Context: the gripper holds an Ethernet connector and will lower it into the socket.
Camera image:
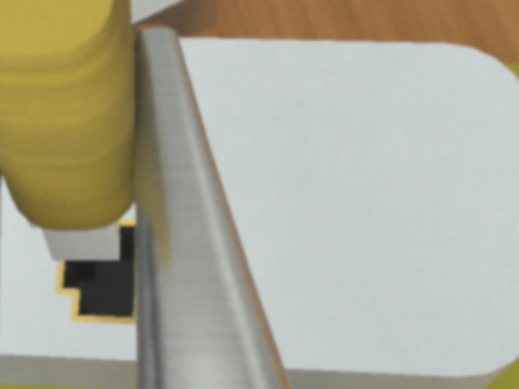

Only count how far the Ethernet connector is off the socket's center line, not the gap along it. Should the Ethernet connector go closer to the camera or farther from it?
Farther

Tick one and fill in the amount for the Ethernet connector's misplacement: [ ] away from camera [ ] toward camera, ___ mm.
Toward camera, 1.8 mm

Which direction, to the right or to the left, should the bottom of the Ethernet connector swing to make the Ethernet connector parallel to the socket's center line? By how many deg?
right, 1.6°

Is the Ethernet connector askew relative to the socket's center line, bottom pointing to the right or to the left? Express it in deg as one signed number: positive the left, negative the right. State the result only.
+1.6

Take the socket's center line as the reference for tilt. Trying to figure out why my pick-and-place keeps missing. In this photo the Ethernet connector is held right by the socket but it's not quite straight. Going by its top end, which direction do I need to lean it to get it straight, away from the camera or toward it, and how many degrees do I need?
Away from the camera, 2.2°

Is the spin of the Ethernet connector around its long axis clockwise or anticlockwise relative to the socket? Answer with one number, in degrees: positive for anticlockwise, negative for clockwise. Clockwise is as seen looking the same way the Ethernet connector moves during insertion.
+4.0

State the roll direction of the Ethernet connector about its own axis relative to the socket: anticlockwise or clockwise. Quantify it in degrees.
anticlockwise, 4.0°
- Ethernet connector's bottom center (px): (86, 204)
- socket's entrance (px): (108, 270)
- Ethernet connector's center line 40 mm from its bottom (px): (47, 28)
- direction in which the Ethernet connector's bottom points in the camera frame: [0.05, 0.34, 0.94]
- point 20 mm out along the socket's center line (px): (92, 218)
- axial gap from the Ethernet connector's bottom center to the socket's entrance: 29.3 mm
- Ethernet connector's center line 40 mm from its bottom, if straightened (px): (26, 14)
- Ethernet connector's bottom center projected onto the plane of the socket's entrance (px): (111, 283)
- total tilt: 2.7°
